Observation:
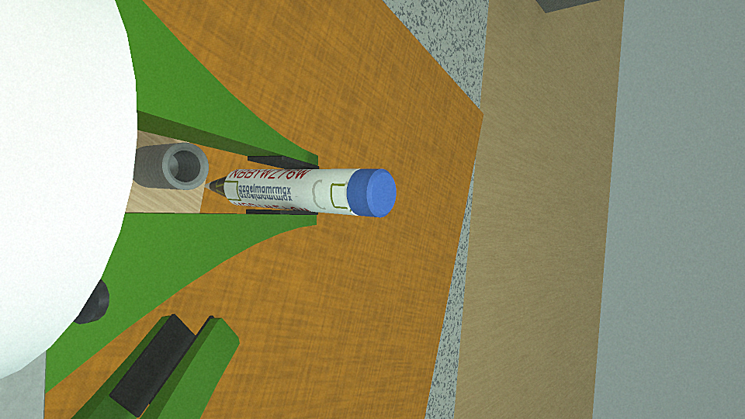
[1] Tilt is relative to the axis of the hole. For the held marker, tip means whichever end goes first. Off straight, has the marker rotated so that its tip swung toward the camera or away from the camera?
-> Toward the camera

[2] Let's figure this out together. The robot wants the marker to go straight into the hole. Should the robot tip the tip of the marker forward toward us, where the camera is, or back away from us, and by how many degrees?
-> Back away from us, 3 degrees.

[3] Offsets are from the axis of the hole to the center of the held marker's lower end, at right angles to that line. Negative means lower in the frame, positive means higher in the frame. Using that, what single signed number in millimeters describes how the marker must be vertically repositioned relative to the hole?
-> +8 mm

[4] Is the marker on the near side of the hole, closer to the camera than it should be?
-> Yes

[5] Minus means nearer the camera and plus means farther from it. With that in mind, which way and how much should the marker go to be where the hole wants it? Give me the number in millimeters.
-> +3 mm
